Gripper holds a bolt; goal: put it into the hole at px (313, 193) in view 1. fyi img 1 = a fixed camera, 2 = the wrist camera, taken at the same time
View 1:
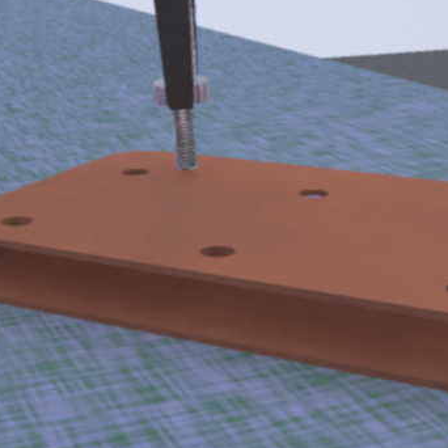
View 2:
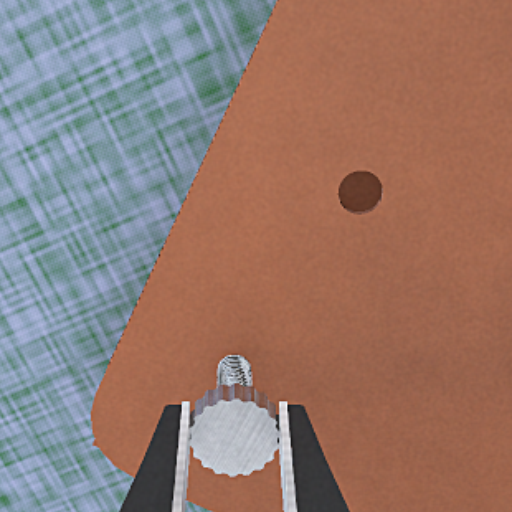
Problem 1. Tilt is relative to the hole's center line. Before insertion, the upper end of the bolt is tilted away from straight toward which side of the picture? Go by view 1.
Left
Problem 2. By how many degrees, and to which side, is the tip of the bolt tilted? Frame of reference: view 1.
3° to the right
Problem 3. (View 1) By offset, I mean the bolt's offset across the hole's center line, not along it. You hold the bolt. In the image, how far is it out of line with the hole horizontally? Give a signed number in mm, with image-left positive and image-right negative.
+31.3 mm
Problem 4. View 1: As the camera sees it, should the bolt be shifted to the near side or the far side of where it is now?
the near side
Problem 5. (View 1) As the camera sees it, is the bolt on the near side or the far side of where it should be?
the far side
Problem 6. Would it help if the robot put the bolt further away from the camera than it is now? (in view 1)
No
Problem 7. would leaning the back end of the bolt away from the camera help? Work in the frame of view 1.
yes
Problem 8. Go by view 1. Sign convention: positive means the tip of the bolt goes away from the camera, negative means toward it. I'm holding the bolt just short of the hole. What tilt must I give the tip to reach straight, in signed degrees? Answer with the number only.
-4
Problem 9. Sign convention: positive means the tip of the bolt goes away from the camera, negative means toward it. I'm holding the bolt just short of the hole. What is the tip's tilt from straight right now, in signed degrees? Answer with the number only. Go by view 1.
4
